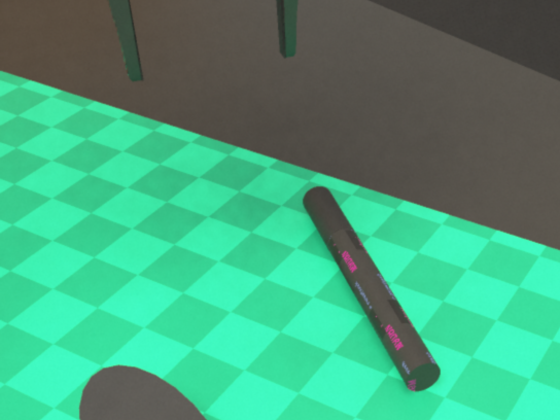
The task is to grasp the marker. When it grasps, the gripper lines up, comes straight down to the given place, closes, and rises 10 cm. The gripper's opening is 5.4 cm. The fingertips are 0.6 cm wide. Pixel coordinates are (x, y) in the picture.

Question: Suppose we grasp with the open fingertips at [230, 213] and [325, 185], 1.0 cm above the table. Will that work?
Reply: No.
